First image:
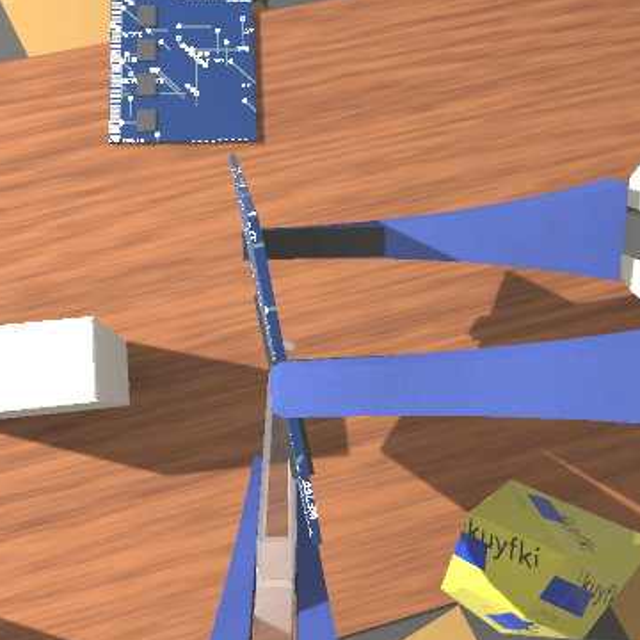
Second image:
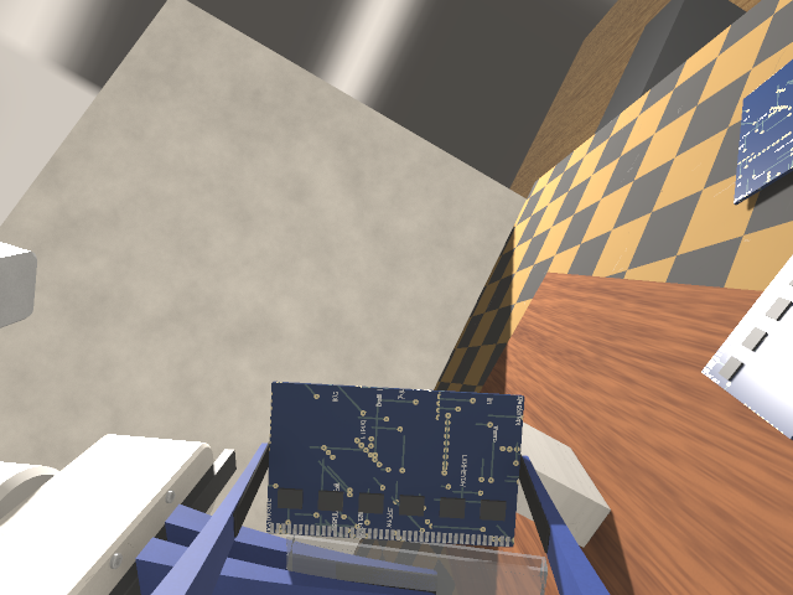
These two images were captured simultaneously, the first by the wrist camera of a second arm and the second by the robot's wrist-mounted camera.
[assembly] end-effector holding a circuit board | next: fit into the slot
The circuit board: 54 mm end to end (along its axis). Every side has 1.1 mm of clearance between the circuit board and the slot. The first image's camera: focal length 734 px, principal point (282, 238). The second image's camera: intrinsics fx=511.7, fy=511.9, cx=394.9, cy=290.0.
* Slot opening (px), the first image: (280, 415)
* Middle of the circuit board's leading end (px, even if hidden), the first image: (287, 420)
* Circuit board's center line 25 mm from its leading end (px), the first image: (266, 311)
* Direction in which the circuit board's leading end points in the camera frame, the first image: [0.18, 0.96, 0.23]
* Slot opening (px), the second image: (413, 546)
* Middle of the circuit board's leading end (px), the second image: (389, 539)
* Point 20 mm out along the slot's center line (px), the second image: (416, 498)
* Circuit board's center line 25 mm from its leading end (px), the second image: (393, 469)
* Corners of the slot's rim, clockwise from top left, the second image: (294, 526), (541, 559), (543, 568), (291, 534)
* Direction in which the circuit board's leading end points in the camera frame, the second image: [-0.05, 1.00, 0.07]
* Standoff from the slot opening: 3.2 mm
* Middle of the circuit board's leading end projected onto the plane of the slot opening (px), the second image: (389, 546)
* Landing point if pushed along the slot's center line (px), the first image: (287, 433)

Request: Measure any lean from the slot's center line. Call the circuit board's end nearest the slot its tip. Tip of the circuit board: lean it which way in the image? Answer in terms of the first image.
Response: Left

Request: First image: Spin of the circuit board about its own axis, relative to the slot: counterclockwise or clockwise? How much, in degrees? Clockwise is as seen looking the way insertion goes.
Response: 6.5° counterclockwise

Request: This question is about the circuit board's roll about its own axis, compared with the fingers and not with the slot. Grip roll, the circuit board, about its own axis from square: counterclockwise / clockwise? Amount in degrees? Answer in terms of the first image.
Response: 0.2° counterclockwise

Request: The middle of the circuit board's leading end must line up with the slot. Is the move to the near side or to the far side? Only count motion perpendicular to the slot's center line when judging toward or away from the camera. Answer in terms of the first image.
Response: Far side

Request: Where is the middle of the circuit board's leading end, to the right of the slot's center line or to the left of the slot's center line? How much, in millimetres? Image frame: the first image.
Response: 1.7 mm right

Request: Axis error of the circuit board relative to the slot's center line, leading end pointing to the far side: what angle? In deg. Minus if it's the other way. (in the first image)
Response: 0.7
